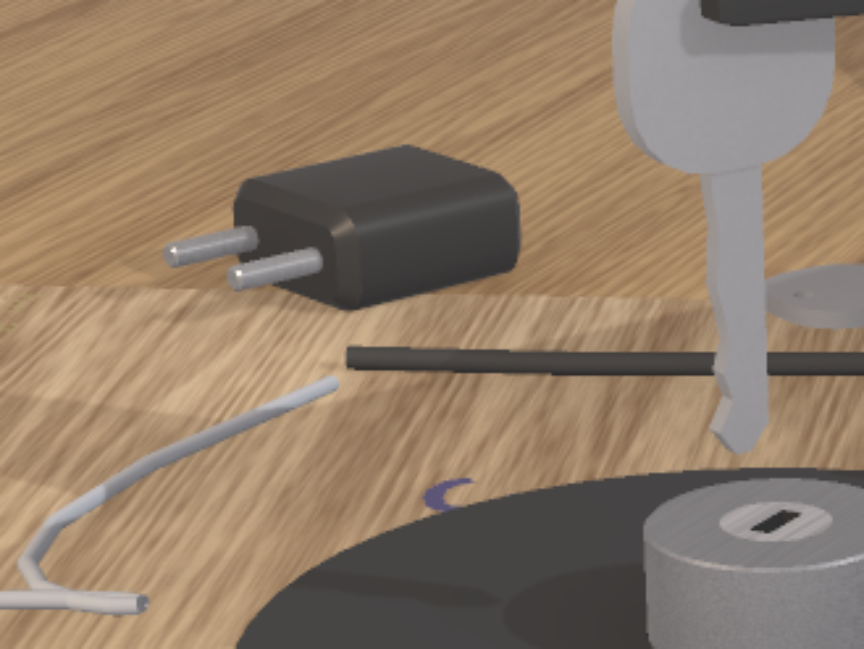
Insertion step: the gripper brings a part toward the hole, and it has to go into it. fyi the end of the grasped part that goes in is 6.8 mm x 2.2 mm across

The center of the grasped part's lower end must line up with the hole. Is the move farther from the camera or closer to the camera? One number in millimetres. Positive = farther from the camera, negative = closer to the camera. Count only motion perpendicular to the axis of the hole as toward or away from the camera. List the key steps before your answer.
Lower end at (738, 449), hole at (776, 521)
Gap along the axis ≈ 9.2 mm
Pushed straight in, it lands at (741, 525)
Its miss has a component of 2.8 px closer to the camera
Scale that way ≈ 3.05 px/mm
Offset = 2.8 / 3.05 = 0.9 mm
Final answer: 0.9

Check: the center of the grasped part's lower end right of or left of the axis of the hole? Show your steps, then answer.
Lower end at (738, 449), hole at (776, 521)
Gap along the axis ≈ 9.2 mm
Pushed straight in, it lands at (741, 525)
Its miss has a component of 35.0 px left
Scale that way ≈ 8.81 px/mm
Offset = 35.0 / 8.81 = 4.0 mm
Final answer: left

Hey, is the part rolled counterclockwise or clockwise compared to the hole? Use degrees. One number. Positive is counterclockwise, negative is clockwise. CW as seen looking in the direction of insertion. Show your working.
Across its lower end, its midline runs from (731, 451) to (746, 447)
Matched to the hole, that would run from (733, 452) to (743, 446)
So it's rolled about 25° clockwise
Final answer: -25
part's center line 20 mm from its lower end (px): (733, 282)
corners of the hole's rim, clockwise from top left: (747, 529), (782, 509), (804, 513), (769, 534)
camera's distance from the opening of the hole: 45.5 cm
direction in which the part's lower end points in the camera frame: [-0.03, 0.92, 0.39]
